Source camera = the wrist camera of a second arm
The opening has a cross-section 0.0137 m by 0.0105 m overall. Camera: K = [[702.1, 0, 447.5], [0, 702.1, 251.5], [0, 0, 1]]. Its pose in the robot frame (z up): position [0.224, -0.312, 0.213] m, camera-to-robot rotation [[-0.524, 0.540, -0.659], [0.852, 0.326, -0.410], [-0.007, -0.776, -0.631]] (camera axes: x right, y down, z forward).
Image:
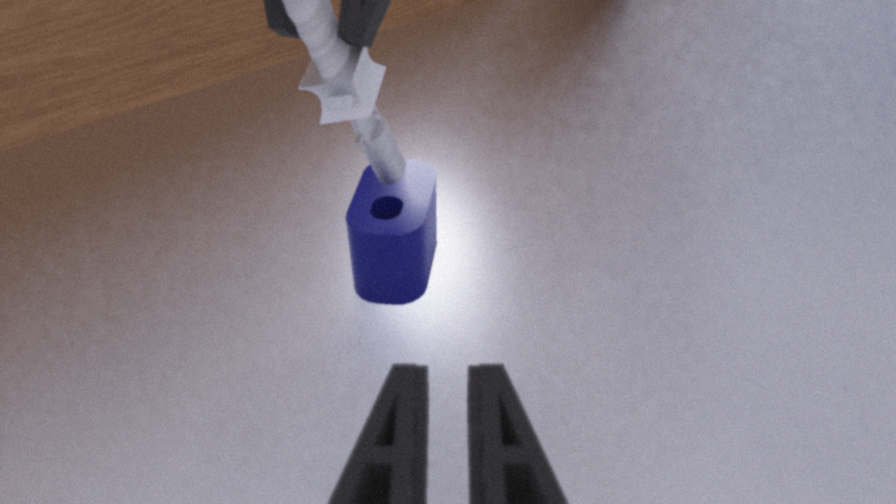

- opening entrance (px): [386, 207]
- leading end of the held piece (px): [392, 171]
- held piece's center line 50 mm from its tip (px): [327, 43]
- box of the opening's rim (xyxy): [370, 195, 403, 219]
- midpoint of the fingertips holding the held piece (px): [320, 38]
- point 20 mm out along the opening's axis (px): [382, 155]
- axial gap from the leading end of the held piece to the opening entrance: 12 mm
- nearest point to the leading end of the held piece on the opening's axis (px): [384, 175]
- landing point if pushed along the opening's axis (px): [394, 203]
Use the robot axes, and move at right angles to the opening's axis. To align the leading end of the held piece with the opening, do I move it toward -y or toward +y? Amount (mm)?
-y, 1 mm
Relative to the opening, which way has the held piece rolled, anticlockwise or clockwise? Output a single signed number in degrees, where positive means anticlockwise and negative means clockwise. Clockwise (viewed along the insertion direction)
-3
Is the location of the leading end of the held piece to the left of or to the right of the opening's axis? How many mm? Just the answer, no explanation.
right, 3 mm
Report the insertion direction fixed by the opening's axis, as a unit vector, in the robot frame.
[0.00, 0.00, -1.00]
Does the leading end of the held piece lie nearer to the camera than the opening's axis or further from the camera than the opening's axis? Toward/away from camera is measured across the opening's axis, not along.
further
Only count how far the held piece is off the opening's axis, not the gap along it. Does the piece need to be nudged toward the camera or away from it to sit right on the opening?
Toward it
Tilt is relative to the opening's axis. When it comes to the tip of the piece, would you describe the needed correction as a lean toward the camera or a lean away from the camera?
Toward
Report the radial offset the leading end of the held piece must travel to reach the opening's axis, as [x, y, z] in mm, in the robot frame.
[3.4, -0.9, 0.0]
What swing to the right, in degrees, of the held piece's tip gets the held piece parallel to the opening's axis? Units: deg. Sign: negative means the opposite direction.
-18
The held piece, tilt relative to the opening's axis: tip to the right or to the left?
right
